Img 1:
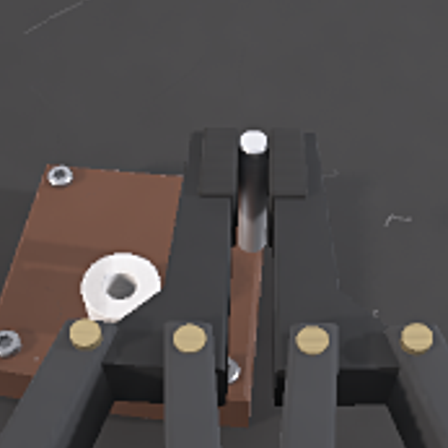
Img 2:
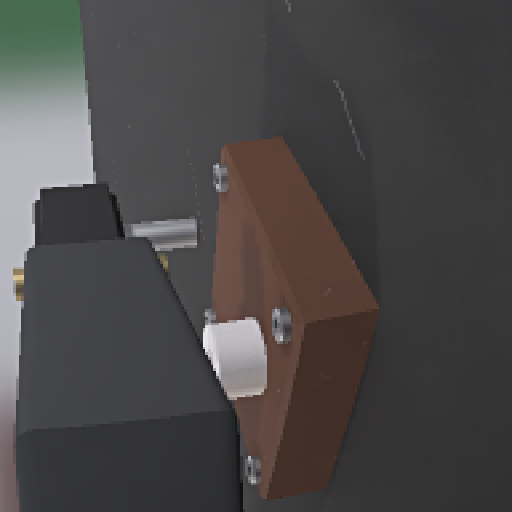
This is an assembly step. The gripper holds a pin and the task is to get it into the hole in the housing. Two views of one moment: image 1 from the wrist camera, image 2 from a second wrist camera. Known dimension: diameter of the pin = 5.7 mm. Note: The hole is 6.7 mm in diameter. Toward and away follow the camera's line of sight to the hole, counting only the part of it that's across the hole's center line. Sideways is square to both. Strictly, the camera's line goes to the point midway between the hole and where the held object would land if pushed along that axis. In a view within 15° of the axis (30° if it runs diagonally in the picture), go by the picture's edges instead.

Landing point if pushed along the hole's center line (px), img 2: (204, 230)
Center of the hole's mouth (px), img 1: (120, 284)
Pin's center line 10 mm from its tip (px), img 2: (146, 237)
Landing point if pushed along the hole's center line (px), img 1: (251, 247)

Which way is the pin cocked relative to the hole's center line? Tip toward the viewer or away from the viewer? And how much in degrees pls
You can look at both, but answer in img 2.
0 degrees
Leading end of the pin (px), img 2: (196, 231)
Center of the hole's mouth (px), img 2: (209, 363)
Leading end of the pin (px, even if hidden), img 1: (251, 243)
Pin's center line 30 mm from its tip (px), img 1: (253, 143)
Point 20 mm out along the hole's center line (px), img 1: (107, 224)
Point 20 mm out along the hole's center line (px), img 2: (112, 374)

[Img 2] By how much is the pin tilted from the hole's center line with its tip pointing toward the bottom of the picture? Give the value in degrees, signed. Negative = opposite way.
0
